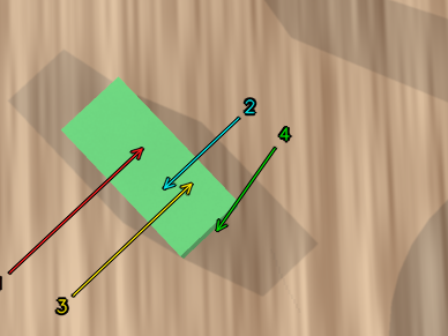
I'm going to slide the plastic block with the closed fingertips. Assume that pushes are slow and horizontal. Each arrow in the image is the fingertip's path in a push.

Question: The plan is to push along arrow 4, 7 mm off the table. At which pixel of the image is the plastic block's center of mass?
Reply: (151, 169)

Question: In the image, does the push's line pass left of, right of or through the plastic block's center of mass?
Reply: Right of it

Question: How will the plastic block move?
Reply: It slides, and turns clockwise by about 30° (seen from above).
